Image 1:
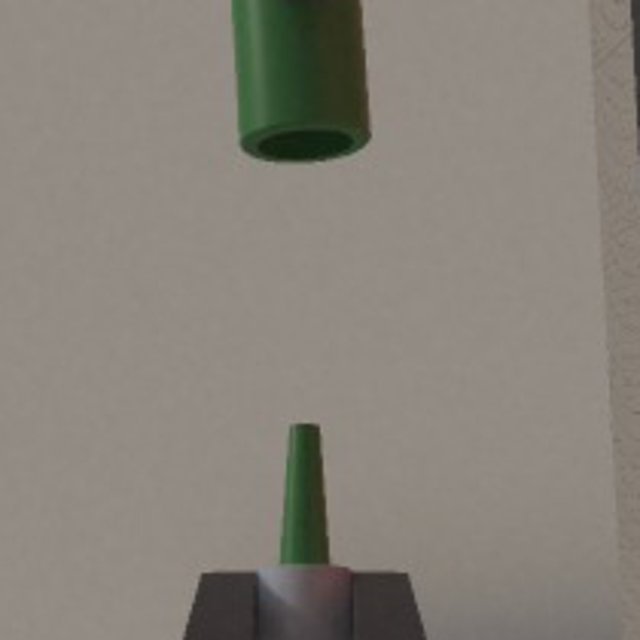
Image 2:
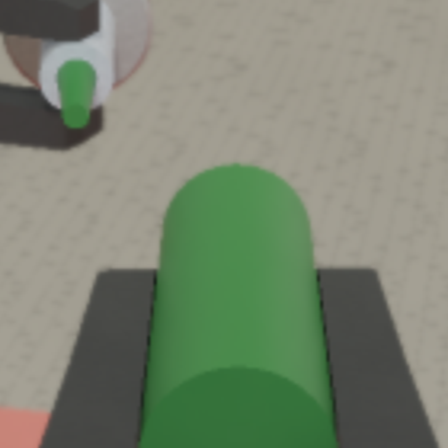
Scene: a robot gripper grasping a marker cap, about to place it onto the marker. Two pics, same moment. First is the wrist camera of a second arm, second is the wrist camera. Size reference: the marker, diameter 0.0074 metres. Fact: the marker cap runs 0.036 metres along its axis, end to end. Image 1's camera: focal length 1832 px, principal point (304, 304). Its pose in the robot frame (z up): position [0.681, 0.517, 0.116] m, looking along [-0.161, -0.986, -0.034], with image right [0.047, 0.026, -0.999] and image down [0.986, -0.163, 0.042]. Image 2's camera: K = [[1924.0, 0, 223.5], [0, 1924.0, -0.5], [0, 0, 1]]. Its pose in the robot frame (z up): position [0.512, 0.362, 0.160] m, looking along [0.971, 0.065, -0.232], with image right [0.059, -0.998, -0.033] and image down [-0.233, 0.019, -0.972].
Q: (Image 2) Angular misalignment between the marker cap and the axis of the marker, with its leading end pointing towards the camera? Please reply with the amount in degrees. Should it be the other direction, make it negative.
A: -4
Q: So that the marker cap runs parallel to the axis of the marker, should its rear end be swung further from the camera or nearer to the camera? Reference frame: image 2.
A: Further
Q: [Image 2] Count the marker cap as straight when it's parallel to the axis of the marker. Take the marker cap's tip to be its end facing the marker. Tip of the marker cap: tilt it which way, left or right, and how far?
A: 4° to the left
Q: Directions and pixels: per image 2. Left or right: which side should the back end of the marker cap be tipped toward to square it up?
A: Right
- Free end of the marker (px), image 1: (304, 426)
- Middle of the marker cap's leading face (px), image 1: (305, 144)
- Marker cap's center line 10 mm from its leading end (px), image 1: (298, 30)
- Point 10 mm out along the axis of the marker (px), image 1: (304, 293)
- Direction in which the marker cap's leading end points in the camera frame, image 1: [0.06, 0.97, -0.22]
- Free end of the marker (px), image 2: (75, 116)
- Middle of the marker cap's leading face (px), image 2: (236, 234)
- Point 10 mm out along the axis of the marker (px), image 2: (75, 158)
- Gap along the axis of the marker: 26.4 mm
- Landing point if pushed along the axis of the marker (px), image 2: (213, 112)
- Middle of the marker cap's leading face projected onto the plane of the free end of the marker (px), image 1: (305, 460)
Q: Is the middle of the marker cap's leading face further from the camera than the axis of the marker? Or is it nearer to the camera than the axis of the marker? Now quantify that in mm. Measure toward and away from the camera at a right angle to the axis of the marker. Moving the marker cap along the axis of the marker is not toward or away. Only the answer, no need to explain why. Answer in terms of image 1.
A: 11.8 mm further
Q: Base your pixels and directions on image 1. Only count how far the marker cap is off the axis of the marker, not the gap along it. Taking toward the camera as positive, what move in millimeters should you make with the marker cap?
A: 11.8 mm
